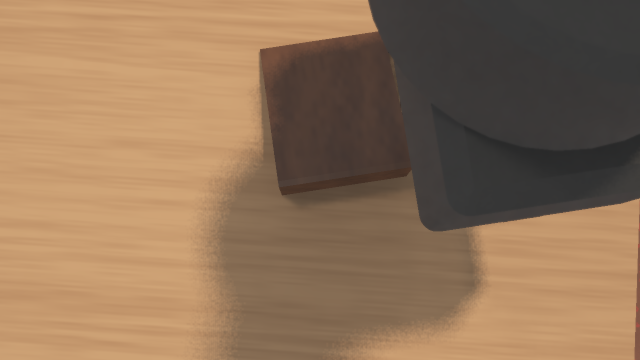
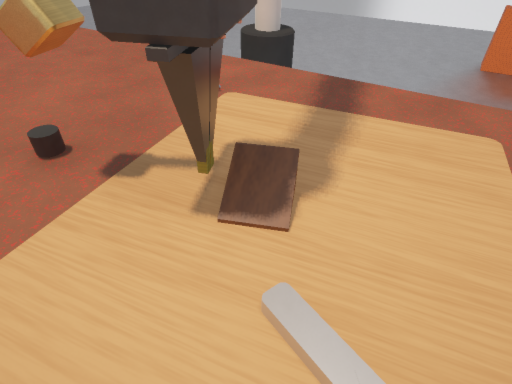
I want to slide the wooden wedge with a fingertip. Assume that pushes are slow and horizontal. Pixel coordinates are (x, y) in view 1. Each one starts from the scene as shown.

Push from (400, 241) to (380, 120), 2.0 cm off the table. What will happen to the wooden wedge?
It slides, and turns counterclockwise by about 35° (seen from above).

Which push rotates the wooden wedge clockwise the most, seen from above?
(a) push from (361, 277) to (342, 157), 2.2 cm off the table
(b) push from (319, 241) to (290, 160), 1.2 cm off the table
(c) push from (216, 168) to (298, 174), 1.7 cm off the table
(b)

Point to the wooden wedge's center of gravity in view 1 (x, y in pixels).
(336, 128)

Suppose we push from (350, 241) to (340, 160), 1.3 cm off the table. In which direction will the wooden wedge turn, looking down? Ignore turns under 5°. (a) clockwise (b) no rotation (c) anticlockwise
b

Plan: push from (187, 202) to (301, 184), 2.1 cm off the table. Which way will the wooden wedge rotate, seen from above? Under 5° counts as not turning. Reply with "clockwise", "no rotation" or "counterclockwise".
counterclockwise

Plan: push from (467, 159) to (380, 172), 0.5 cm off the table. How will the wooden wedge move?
It slides, and turns clockwise by about 10° (seen from above).

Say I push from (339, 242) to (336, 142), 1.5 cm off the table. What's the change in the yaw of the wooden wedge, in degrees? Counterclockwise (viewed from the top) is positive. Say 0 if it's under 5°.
0

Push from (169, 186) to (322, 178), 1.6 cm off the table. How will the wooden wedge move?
It slides, and turns counterclockwise by about 20° (seen from above).

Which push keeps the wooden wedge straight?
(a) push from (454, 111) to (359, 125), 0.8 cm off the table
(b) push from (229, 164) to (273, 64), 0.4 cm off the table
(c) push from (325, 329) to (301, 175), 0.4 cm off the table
(a)

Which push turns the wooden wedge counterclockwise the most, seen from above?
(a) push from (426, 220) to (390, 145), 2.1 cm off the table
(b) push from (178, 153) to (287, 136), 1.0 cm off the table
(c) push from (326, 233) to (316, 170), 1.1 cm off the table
(a)
